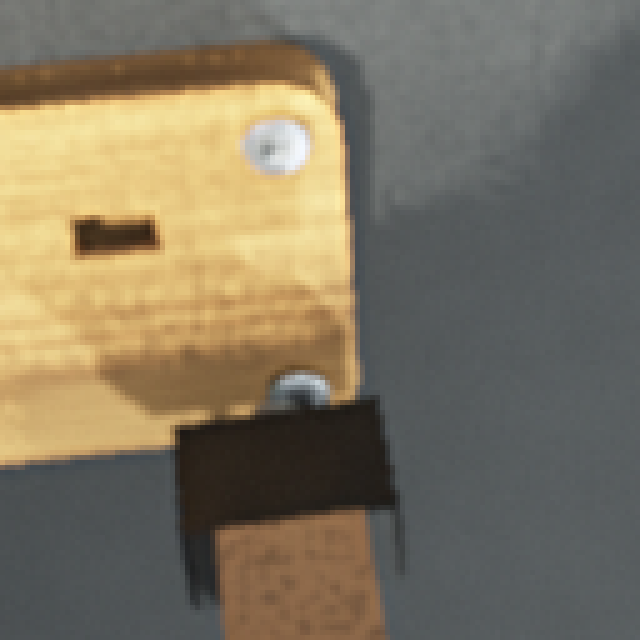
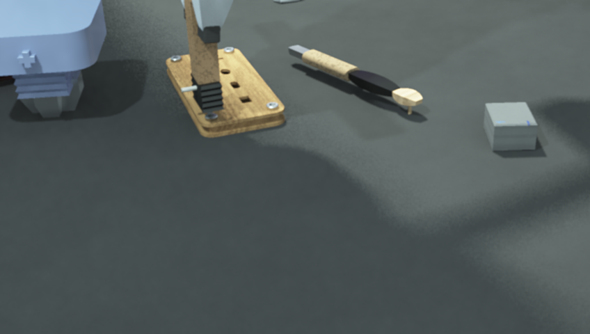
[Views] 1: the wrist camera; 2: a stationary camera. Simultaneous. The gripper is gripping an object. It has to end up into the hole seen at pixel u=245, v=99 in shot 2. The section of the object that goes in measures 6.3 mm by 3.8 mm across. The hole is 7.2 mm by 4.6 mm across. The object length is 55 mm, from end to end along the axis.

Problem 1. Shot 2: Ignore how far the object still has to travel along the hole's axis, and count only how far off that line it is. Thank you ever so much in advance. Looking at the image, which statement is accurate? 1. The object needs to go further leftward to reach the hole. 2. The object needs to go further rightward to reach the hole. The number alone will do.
2

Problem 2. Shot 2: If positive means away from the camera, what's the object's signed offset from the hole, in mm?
-16.3 mm

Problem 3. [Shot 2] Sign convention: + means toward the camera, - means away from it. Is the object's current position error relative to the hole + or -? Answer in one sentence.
The error is +.
